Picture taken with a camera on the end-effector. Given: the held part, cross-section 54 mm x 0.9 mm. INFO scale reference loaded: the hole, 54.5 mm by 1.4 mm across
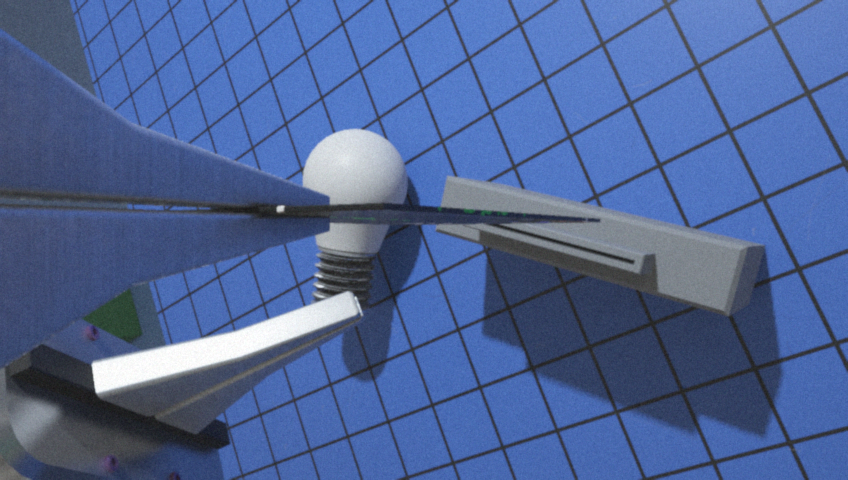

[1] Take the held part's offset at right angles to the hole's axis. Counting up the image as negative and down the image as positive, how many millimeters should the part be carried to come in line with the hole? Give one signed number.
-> +4.4 mm

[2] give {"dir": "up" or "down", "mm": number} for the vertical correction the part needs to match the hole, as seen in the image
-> {"dir": "down", "mm": 4.4}

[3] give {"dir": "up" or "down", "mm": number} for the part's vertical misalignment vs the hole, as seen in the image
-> {"dir": "up", "mm": 4.4}

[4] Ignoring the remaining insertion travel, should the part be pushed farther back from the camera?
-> Yes.

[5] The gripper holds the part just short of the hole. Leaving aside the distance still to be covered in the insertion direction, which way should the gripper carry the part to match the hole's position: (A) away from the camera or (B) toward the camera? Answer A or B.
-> A

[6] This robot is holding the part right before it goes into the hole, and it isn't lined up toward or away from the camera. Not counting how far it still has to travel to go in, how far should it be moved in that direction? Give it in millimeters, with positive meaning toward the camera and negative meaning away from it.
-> -2.7 mm

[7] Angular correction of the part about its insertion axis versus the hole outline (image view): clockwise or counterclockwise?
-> clockwise
